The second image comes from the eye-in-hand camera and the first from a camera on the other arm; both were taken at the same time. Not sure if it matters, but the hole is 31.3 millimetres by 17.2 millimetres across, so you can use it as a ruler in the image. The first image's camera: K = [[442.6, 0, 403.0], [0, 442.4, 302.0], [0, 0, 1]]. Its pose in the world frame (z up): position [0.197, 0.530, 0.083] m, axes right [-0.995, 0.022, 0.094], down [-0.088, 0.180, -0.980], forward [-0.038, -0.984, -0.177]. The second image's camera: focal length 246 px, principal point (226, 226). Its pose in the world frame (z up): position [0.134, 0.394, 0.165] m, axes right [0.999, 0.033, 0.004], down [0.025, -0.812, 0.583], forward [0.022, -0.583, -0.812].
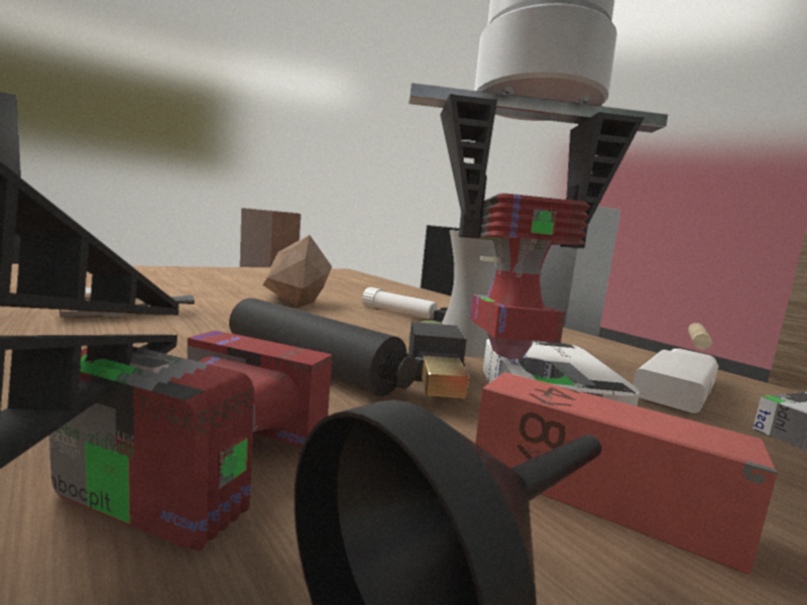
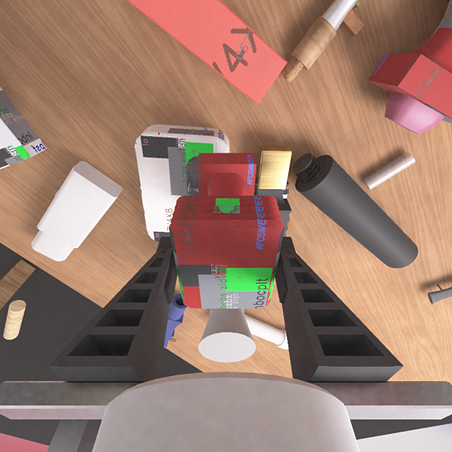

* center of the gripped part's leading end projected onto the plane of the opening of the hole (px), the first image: (505, 364)
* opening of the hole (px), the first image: (539, 366)
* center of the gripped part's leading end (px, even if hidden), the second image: (226, 184)
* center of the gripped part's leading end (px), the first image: (507, 353)

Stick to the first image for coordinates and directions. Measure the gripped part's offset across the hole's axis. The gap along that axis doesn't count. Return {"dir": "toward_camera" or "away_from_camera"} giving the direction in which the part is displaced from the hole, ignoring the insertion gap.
{"dir": "toward_camera"}

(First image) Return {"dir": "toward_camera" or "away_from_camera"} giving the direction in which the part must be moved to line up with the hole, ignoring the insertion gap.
{"dir": "away_from_camera"}
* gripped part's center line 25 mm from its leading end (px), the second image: (226, 207)
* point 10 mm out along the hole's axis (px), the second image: (199, 186)
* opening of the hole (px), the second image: (200, 179)

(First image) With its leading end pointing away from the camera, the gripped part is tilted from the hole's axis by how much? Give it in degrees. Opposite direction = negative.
-4

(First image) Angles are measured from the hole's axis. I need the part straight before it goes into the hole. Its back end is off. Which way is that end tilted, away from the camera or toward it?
Away from the camera.
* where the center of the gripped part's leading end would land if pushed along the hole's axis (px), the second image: (226, 180)

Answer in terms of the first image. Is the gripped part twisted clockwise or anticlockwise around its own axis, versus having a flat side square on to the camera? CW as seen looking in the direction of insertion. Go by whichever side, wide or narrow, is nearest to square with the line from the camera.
anticlockwise
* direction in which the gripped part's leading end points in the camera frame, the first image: [-0.09, 0.99, 0.11]
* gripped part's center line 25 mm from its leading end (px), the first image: (513, 302)

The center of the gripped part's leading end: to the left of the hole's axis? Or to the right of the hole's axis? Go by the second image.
right

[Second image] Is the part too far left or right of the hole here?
right
